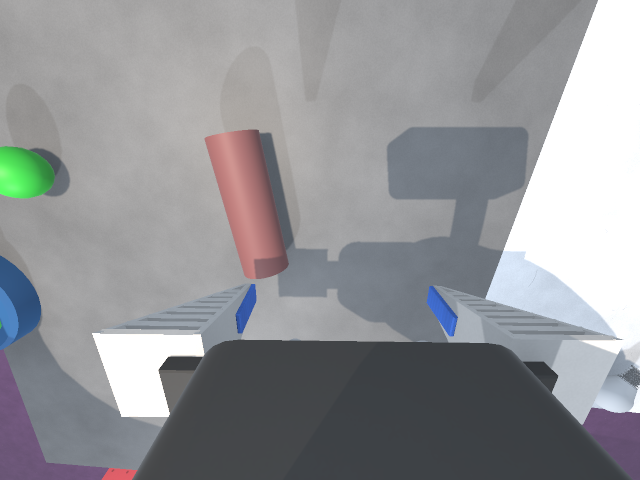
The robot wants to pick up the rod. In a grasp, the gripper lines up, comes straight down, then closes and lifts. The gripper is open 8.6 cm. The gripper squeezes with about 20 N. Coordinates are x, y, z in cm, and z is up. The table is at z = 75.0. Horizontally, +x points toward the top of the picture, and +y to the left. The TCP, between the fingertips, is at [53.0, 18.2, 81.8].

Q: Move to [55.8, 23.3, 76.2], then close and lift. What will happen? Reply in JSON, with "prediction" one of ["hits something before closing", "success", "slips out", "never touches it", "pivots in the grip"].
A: {"prediction": "success"}

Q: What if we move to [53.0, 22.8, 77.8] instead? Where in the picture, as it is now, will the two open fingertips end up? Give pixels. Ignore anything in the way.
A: [200, 260] and [332, 261]

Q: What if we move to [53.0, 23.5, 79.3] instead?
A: [177, 270] and [322, 271]

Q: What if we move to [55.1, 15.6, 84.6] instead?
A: [301, 282] and [534, 284]

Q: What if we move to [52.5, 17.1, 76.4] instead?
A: [290, 258] and [412, 259]

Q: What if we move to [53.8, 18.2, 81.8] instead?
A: [254, 277] and [430, 279]

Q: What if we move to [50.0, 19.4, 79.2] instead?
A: [251, 311] and [386, 312]

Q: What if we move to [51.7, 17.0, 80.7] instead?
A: [283, 302] and [438, 304]

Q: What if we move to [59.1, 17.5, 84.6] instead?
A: [239, 169] and [511, 171]
